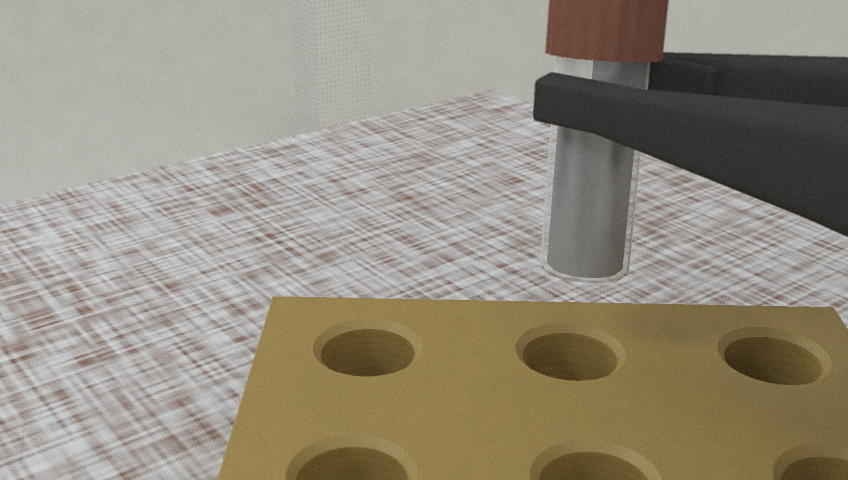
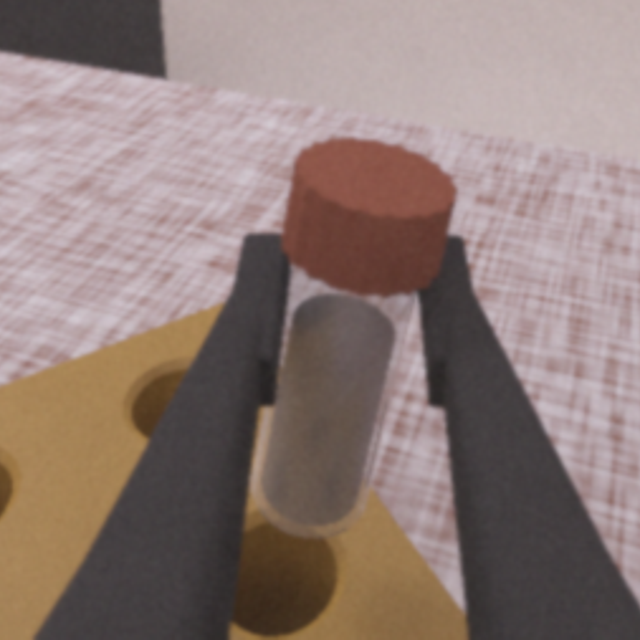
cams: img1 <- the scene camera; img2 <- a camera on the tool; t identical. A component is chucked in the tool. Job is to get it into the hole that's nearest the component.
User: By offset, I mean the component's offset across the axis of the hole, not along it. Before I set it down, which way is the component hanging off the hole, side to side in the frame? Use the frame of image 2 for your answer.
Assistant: Right

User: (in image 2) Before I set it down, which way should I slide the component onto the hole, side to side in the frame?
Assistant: Left

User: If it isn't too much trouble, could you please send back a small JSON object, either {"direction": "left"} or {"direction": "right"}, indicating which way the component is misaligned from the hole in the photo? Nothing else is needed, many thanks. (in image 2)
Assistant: {"direction": "right"}

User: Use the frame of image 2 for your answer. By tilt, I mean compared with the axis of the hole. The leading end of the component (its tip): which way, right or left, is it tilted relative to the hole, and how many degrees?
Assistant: Left, 10°

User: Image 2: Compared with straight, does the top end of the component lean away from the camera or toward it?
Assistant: away

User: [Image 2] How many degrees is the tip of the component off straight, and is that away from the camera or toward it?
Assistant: 3°, toward the camera

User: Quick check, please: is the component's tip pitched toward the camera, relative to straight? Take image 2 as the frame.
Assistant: Yes
